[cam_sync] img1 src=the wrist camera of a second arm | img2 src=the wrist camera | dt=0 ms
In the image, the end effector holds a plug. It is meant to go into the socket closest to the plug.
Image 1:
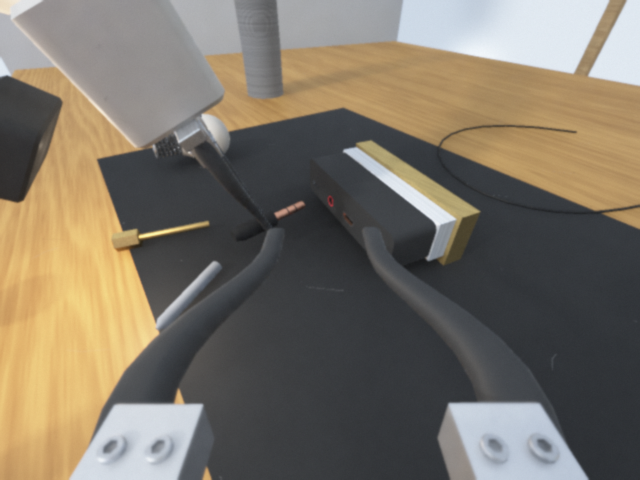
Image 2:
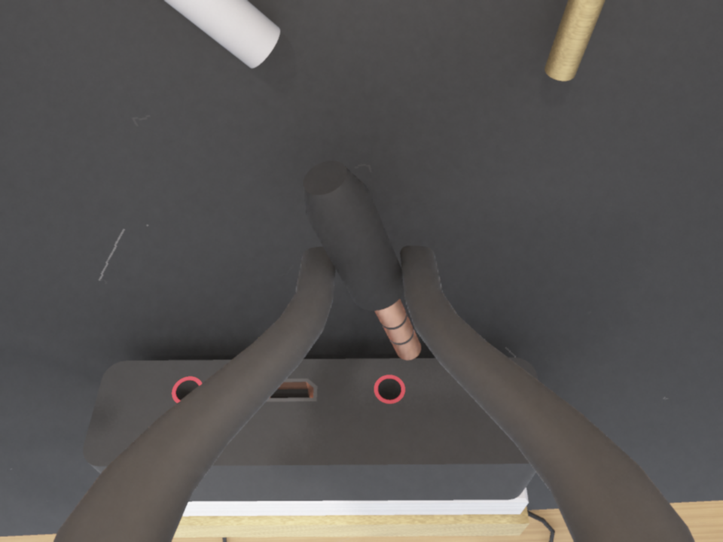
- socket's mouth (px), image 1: (330, 201)
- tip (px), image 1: (303, 204)
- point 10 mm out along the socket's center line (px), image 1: (320, 203)
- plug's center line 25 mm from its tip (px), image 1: (278, 215)
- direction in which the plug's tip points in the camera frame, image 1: [0.75, -0.42, 0.52]
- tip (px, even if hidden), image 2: (409, 350)
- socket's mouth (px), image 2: (389, 389)
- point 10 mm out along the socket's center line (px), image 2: (390, 373)
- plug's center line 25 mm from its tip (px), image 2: (384, 298)
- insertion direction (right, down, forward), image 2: [0.02, 0.59, 0.81]
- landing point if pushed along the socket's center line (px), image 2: (405, 389)
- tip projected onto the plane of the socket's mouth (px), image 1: (328, 198)
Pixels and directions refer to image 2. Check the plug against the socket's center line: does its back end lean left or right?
left
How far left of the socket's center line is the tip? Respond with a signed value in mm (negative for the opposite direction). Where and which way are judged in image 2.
-4.6
